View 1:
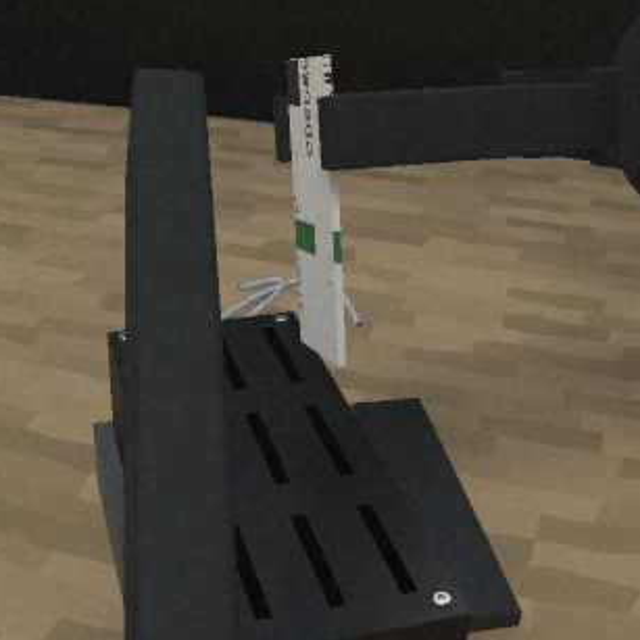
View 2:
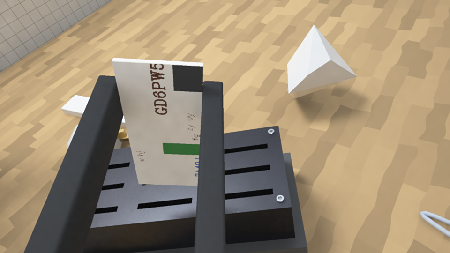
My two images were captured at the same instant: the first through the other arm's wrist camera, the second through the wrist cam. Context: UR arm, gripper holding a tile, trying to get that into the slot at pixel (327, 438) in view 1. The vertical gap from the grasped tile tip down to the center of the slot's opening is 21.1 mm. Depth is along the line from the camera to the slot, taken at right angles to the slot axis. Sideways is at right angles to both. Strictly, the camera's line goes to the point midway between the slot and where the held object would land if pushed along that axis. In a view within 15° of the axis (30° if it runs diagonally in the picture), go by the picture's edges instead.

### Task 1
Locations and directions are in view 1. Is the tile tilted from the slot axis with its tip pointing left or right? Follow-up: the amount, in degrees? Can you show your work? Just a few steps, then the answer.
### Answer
Tip at (322, 353)
50 mm back along its center line: (314, 173)
If it were straight, that would be at (327, 184)
The difference has a component of 14.3 px left
At about 3.78 px/mm, that's 14.3 / 3.78 = 3.8 mm
Its tail end leans asin(3.8 / 50) = 4° that way, so its tip points right
Final answer: 4 degrees right
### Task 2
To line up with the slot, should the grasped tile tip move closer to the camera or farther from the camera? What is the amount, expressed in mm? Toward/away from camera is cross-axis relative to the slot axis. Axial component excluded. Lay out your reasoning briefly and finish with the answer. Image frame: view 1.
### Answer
View 1: tip at (322, 353), slot at (327, 438)
View 2: tip at (169, 183), slot at (164, 203)
Let g be the gap along the axis, d the offset away from view 1's camera, and s the offset to the right in view 1
s ≈ -2.5 mm
In view 1 it looks 23.4 mm out along the axis: 0.83 g + 0.56 d = 23.4
In view 2 it looks 7.5 mm out along the axis: 0.62 g - 0.64 d - 0.46 s = 7.5
Solving: g = 21.1 mm, d = 10.5 mm
Final answer: 10.5 mm closer
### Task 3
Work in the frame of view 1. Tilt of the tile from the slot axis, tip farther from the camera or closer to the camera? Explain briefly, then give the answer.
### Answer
If it were straight, the tile would be seen about 60° from end-on
It's seen about 76° from end-on
Its tail end leans 76 - 60 = 16° farther from the camera, so its tip points closer to the camera
Final answer: closer
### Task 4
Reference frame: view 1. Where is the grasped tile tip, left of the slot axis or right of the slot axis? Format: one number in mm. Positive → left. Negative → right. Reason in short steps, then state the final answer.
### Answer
Tip at (322, 353), slot at (327, 438)
Gap along the axis ≈ 21.1 mm
Pushed straight in, it lands at (319, 417)
Its miss has a component of 8.9 px left
Scale that way ≈ 3.54 px/mm
Offset = 8.9 / 3.54 = 2.5 mm
Final answer: +2.5
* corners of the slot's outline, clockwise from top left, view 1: (303, 406), (316, 404), (354, 473), (339, 475)
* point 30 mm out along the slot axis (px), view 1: (331, 344)
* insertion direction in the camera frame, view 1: [0.04, 0.92, 0.40]
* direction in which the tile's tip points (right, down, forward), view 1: [0.07, 0.99, 0.12]
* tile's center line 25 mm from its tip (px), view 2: (166, 155)
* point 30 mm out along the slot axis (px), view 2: (145, 175)
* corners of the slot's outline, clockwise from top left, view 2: (138, 203), (192, 197), (191, 203), (136, 209)
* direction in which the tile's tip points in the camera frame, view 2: [-0.08, 0.69, 0.72]
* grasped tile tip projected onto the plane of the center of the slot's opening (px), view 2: (181, 203)
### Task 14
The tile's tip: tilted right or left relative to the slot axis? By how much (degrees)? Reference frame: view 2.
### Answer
13 degrees left
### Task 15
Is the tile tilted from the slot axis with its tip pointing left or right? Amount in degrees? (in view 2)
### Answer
13 degrees left
